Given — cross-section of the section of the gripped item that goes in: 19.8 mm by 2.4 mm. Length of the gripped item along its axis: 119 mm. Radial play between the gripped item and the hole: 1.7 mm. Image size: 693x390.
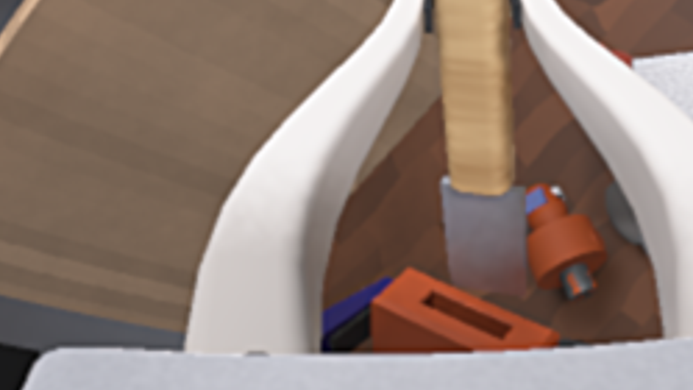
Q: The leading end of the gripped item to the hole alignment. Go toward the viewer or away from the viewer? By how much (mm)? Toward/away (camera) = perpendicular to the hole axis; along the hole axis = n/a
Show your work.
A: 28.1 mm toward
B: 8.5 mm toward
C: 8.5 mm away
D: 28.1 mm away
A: Tip at [489, 289], hole at [467, 313]
Gap along the axis ≈ 1.1 mm
Pushed straight in, it lands at [488, 292]
Its miss has a component of 22.7 px away from the viewer
Scale that way ≈ 2.68 px/mm
Offset = 22.7 / 2.68 = 8.5 mm
=> B
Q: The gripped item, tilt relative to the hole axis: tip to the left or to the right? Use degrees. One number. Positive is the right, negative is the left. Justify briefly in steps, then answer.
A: Tip at [489, 289]
50 mm back along its center line: [479, 129]
If it were straight, that would be at [505, 123]
The difference has a component of 25.4 px to the left
At about 4.49 px/mm, that's 25.4 / 4.49 = 5.7 mm
Its tail end leans asin(5.7 / 50) = 7° that way, so its tip points to the right
=> 7
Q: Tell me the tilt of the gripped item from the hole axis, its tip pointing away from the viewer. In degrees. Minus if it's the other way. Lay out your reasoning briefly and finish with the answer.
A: If it were straight, the gripped item would be seen about 48° from end-on
It's seen about 45° from end-on
Its tail end leans 48 - 45 = 3° toward the viewer, so its tip points away from the viewer
=> 3
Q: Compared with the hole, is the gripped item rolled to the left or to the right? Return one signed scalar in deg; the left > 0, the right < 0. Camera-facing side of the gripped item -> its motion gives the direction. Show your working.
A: Across its tip, its midline runs from [453, 283] to [525, 295]
Matched to the hole, that would run from [456, 277] to [522, 301]
So it's rolled about 14° to the right
=> -14
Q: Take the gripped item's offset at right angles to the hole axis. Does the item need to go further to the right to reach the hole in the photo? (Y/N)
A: N
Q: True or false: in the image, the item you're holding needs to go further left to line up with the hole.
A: True
